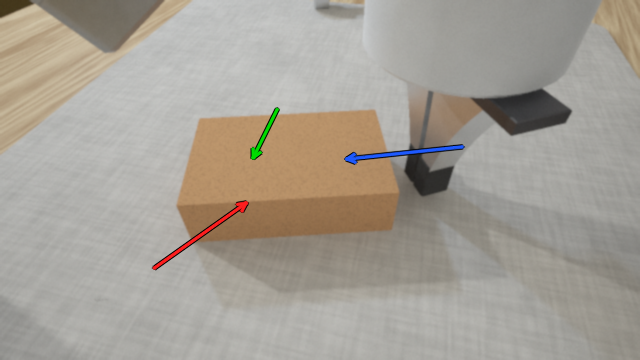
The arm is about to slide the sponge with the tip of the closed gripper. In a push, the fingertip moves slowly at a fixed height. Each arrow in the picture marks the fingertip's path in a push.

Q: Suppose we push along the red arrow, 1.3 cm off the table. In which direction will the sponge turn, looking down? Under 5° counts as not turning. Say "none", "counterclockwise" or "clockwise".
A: clockwise
